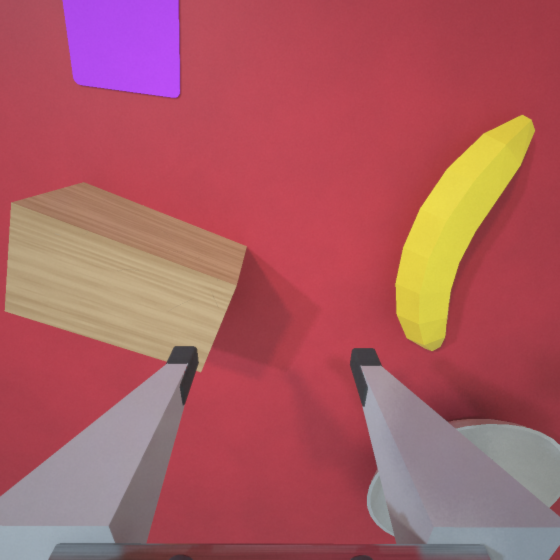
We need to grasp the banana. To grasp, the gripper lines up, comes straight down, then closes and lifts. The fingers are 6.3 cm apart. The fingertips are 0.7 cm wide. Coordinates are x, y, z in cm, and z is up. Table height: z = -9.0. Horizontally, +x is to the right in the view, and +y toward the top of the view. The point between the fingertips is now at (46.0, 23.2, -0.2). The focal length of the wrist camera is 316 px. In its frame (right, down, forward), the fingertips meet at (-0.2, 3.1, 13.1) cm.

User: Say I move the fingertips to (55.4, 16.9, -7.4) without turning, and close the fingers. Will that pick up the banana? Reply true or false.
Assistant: false
